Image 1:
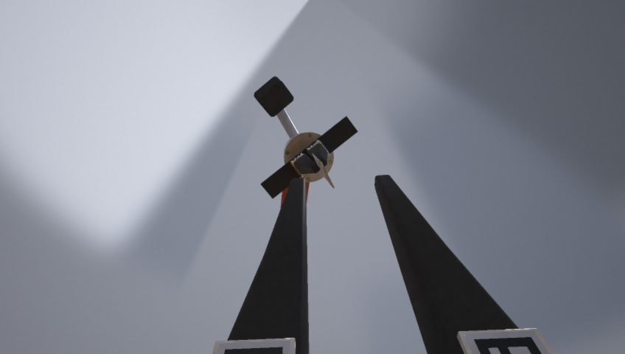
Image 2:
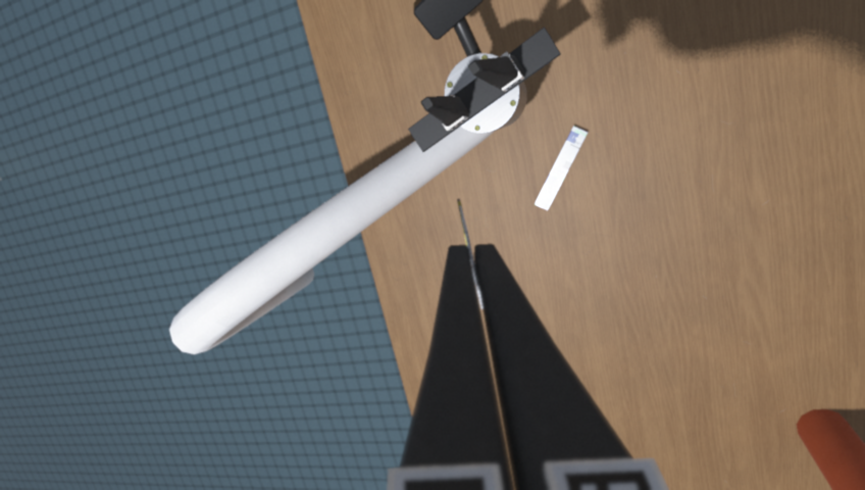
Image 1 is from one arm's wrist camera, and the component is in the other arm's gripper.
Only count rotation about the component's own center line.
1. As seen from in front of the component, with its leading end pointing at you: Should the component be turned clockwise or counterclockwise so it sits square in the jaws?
counterclockwise
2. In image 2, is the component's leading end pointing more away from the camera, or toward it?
away
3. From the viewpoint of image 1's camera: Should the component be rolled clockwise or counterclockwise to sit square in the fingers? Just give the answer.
counterclockwise
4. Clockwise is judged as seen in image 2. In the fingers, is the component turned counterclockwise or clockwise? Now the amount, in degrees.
counterclockwise, 11 deg
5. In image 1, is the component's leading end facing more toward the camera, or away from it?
toward
